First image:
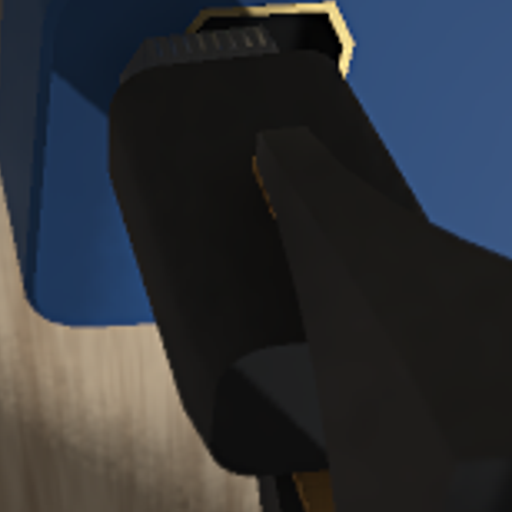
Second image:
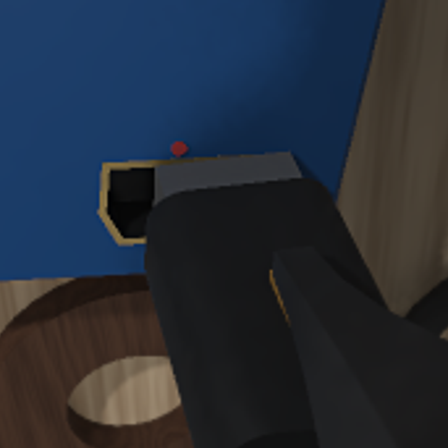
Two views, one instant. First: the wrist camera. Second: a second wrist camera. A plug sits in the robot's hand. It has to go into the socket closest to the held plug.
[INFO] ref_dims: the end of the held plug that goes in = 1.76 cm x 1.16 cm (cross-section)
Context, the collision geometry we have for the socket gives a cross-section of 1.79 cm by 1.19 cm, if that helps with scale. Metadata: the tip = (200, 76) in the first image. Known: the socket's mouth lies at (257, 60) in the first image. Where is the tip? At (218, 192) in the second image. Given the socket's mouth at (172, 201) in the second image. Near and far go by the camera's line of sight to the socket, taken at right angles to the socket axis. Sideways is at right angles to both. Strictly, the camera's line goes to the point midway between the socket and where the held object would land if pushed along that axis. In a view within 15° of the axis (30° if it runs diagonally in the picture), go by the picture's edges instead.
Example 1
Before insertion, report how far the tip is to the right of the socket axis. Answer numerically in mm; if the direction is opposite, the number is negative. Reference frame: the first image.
-6.1
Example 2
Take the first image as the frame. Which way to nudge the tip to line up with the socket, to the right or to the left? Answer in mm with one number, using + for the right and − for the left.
6.1
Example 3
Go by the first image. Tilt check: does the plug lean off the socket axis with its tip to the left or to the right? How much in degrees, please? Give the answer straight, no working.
1 degree left
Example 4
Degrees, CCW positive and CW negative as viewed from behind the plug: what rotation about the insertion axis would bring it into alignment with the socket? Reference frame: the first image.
-4°
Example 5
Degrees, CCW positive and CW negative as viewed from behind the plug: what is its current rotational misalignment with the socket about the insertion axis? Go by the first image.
4°
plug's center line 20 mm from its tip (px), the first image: (250, 190)
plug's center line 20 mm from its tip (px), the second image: (256, 291)
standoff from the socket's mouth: 0.4 mm
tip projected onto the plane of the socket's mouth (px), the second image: (217, 190)
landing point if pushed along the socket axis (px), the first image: (199, 74)
